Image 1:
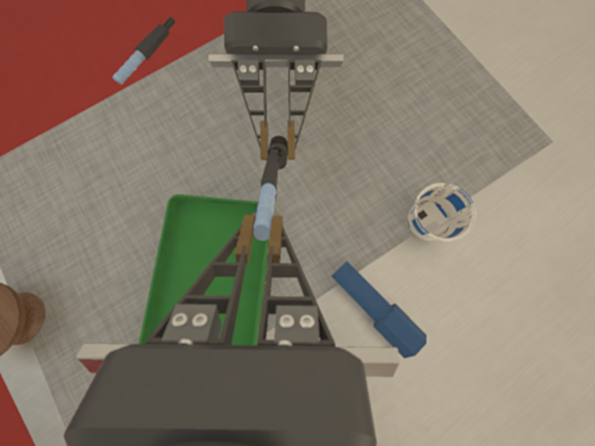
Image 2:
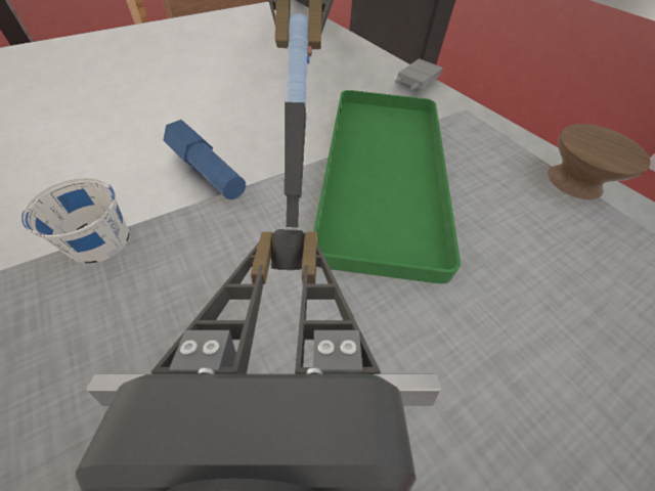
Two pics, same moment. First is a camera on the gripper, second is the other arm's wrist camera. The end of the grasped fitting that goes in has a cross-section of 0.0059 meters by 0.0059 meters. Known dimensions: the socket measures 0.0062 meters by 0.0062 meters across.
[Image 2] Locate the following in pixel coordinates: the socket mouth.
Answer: [286, 229]
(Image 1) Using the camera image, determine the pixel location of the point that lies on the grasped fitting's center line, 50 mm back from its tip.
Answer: [270, 182]
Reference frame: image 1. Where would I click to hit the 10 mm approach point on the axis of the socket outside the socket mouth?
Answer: [277, 157]
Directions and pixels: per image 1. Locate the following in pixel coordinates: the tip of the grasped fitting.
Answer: [274, 152]
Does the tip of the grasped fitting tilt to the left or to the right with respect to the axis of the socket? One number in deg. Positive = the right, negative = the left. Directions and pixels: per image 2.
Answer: -0.1
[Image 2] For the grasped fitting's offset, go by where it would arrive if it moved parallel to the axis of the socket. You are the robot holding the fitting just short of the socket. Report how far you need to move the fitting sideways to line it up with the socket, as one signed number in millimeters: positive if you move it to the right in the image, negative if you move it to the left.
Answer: -3 mm
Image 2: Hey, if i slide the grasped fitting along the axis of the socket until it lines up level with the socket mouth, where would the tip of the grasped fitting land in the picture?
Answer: [291, 230]
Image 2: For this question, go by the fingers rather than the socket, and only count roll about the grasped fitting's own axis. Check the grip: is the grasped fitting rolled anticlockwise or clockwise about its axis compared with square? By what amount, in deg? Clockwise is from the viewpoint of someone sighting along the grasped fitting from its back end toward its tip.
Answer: Hard to tell from this view: probably between 17.0° clockwise and 19.0° anticlockwise. A closer look or another angle would help.
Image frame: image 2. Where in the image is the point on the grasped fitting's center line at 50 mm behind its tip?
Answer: [295, 132]
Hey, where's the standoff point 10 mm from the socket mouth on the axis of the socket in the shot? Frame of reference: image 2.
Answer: [287, 211]
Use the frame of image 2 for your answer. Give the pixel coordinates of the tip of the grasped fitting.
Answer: [292, 227]
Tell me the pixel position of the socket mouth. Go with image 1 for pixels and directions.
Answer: [278, 153]
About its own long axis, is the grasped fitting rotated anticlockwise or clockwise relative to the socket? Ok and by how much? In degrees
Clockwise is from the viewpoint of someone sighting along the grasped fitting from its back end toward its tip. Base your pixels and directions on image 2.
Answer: Hard to tell from this view: probably between 2.0° clockwise and 35.0° anticlockwise. I'd look again from closer, or from another side.
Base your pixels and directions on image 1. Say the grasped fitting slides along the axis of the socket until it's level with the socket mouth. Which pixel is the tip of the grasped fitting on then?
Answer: [274, 152]
